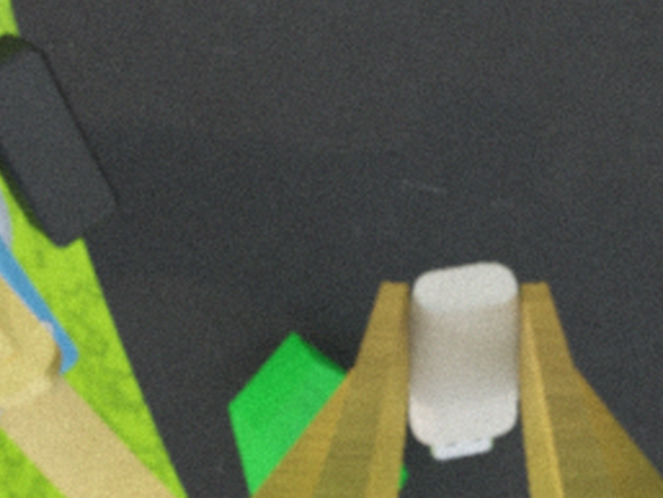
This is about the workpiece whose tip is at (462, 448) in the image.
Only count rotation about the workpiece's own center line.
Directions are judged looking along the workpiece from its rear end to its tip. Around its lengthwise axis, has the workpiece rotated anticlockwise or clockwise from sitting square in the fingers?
anticlockwise
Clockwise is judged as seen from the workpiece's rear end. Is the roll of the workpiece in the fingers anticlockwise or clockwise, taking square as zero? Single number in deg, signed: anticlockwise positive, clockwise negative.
14
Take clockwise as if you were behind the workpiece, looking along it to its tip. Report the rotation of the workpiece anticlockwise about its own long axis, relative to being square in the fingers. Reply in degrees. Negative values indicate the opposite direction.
14
